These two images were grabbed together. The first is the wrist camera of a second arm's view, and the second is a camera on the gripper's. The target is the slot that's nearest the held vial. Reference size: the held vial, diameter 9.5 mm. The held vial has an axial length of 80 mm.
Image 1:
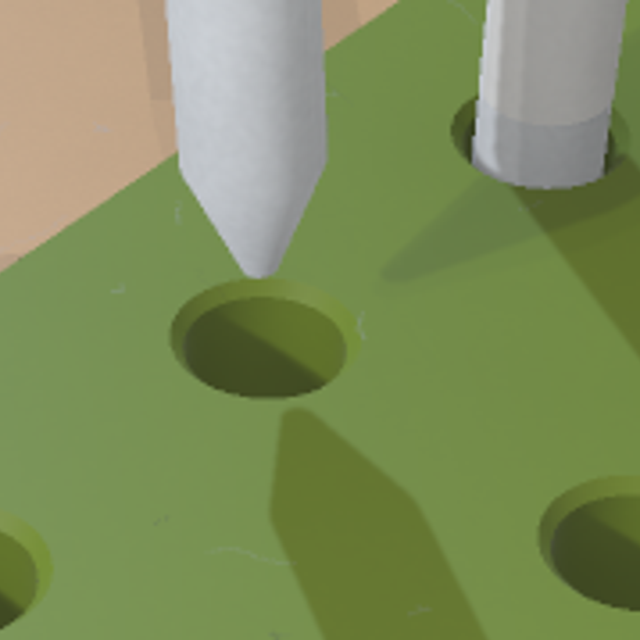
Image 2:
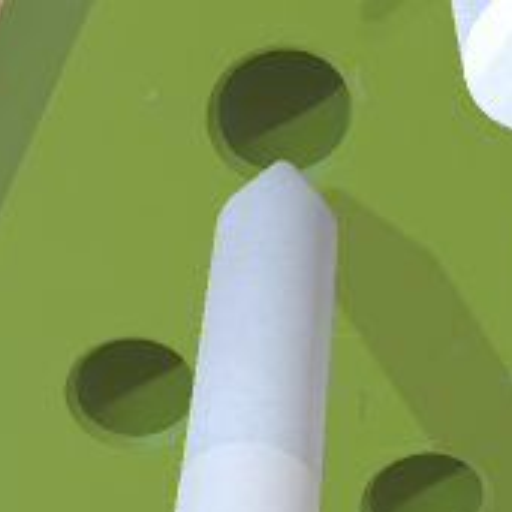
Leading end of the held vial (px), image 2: (283, 174)

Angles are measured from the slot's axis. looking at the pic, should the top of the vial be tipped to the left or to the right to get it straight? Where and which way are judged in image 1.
right

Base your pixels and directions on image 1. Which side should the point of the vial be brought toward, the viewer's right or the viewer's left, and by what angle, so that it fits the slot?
The viewer's left, 5°
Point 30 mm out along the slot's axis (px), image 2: (295, 327)

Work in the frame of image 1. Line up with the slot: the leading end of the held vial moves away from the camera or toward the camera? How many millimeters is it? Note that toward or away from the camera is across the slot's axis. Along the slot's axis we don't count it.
Away, 1.2 mm

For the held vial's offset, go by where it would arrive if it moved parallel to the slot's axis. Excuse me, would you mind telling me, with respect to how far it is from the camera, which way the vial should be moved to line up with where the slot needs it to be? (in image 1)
Farther from the camera
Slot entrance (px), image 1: (265, 337)
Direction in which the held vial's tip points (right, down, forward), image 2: [0.08, -0.73, 0.68]
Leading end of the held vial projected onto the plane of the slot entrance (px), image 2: (281, 131)
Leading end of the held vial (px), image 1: (260, 266)
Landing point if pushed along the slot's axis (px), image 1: (256, 348)
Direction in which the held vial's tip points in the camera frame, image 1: [0.09, 0.64, 0.77]
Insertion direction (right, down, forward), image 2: [0.00, -0.72, 0.70]
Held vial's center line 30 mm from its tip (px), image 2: (258, 405)
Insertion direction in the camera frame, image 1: [0.00, 0.64, 0.77]
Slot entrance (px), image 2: (284, 117)
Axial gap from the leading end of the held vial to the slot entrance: 6.7 mm

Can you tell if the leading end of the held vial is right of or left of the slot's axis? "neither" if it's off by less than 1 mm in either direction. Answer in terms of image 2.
neither

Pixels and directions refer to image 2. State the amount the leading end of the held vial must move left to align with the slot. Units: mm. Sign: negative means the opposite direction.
-0.4
